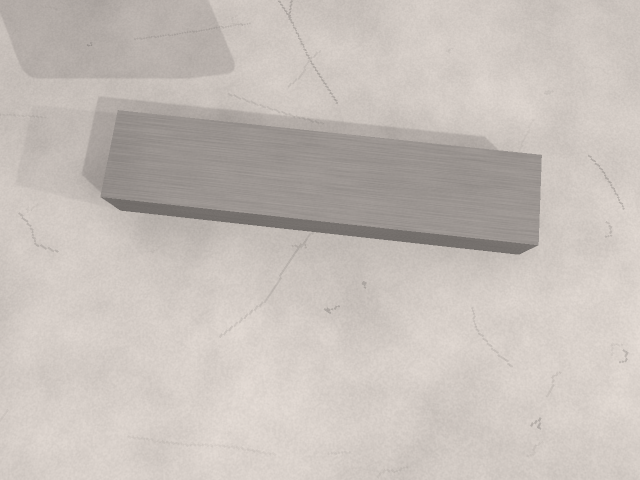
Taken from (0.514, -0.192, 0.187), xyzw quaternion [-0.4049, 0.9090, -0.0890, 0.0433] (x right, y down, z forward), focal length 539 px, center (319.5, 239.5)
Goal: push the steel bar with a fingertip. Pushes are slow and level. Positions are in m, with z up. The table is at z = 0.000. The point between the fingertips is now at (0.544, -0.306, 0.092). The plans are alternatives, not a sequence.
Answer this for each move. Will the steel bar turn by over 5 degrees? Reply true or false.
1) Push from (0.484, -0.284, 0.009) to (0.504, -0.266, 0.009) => false
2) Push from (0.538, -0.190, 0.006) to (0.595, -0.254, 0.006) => true
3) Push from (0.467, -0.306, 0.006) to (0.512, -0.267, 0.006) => false
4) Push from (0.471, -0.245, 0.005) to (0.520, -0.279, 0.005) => true
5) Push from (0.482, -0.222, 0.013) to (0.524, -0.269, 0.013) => true
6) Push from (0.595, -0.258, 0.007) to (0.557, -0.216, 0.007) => true
